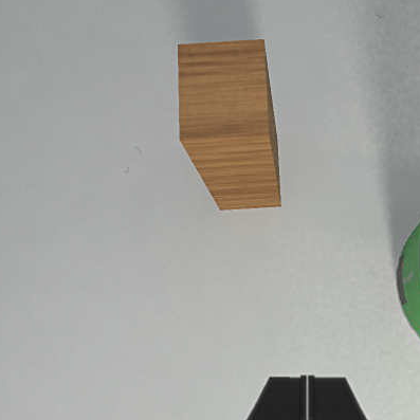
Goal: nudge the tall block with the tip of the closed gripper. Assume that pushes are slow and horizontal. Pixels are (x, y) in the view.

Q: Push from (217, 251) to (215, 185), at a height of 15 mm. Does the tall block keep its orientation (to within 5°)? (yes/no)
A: no
